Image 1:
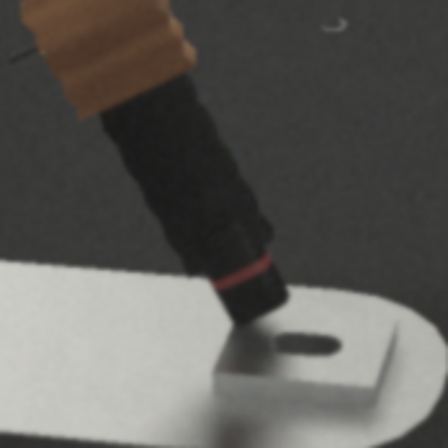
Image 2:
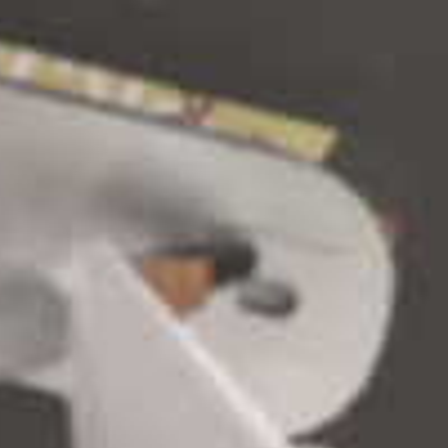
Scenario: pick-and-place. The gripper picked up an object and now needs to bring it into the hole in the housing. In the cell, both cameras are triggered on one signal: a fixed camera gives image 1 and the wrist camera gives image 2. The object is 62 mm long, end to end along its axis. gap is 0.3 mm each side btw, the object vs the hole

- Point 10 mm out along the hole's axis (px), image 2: [283, 320]
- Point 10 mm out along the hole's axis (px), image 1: [303, 241]
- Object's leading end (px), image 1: [261, 309]

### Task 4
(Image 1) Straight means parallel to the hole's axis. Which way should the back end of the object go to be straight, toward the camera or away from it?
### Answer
Toward the camera, by 3.9°.

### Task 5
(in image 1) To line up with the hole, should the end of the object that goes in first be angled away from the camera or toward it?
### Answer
away

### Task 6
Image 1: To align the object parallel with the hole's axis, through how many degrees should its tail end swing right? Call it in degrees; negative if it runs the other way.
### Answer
24.5

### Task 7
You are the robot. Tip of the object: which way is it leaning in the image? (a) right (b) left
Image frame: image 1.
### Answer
a
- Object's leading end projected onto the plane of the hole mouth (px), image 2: [229, 253]
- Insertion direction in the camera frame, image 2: [0.01, -0.03, 1.00]
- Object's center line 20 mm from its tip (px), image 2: [158, 277]

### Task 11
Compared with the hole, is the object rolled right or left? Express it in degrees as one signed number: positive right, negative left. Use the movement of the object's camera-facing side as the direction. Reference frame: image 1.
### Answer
15.2

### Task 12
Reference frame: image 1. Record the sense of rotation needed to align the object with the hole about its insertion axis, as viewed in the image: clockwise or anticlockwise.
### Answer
clockwise
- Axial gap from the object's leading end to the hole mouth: 1 mm

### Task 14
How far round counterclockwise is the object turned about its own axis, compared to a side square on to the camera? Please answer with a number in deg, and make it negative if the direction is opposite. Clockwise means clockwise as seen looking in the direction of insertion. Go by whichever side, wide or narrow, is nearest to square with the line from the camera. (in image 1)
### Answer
-11.0
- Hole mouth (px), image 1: [306, 344]
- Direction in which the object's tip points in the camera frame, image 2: [0.42, 0.05, 0.91]
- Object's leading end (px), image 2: [230, 256]
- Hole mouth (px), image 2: [267, 297]

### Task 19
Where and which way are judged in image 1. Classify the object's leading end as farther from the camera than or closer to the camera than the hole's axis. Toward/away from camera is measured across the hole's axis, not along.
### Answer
Farther

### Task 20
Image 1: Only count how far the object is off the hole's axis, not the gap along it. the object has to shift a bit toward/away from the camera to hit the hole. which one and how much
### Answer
toward, 4 mm
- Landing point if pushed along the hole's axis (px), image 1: [262, 321]

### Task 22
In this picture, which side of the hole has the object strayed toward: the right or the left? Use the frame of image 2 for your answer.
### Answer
It has strayed toward the left.

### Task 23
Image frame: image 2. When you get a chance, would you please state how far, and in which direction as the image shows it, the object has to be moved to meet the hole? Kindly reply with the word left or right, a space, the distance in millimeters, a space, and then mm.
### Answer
right 4 mm
